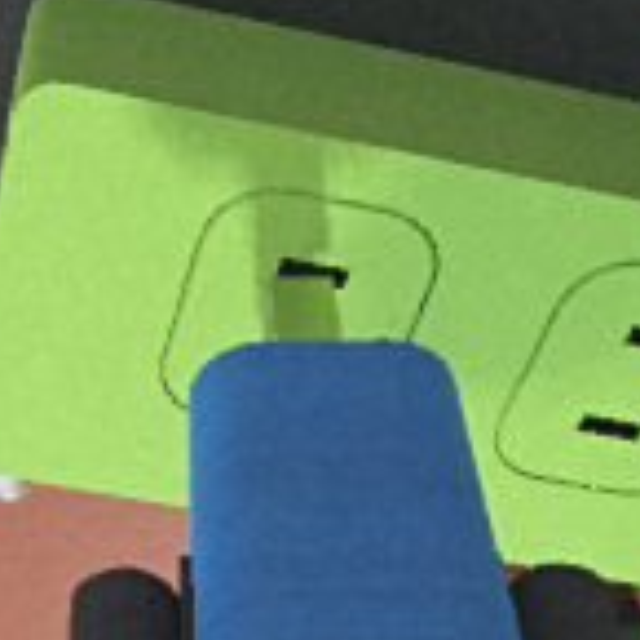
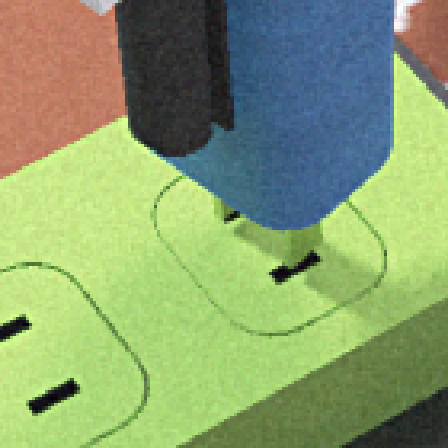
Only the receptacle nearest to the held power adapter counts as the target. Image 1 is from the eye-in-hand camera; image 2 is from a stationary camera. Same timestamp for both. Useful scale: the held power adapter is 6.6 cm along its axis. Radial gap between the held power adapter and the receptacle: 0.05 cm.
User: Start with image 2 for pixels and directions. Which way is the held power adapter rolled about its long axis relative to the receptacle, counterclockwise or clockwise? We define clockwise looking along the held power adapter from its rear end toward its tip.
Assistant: counterclockwise
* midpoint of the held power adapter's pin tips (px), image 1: [298, 329]
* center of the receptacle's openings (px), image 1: [295, 321]
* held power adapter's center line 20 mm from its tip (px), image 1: [315, 466]
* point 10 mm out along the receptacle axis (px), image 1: [303, 382]
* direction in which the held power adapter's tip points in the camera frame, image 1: [0.01, -0.63, 0.78]
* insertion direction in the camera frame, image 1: [0.02, -0.61, 0.79]
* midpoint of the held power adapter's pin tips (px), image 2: [268, 230]
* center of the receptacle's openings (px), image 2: [269, 236]
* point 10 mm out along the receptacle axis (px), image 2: [268, 190]
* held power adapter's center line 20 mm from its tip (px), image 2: [263, 133]
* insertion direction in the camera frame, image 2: [0.02, 0.54, 0.84]
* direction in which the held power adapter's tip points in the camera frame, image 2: [0.04, 0.55, 0.83]
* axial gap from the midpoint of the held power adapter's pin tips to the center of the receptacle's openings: 1.5 mm
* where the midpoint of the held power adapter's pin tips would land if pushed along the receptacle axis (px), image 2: [268, 236]
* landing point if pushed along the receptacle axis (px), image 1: [296, 320]

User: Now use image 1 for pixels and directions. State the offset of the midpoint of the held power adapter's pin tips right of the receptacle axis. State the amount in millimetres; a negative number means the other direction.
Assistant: 0.2
